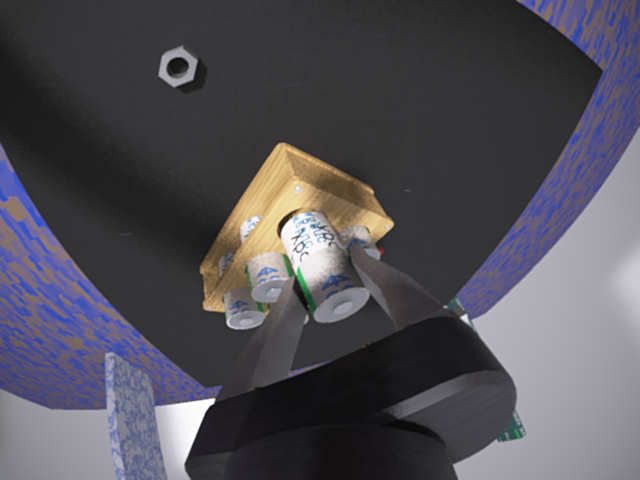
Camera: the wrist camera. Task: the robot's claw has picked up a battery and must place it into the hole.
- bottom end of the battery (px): (304, 230)
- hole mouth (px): (302, 226)
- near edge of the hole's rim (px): (296, 209)
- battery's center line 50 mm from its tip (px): (334, 290)
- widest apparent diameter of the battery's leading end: 49 px
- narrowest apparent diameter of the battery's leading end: 33 px
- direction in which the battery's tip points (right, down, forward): [-0.37, -0.70, 0.61]
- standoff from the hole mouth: 3 mm
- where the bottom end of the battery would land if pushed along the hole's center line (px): (303, 227)
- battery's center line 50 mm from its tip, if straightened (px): (328, 294)
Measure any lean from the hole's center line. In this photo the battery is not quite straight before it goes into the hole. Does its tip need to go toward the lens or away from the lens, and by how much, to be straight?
Toward the lens, 2°
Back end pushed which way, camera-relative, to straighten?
Away from the camera.
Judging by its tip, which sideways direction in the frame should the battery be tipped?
Right
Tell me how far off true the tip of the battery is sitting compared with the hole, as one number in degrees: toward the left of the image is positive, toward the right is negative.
4°
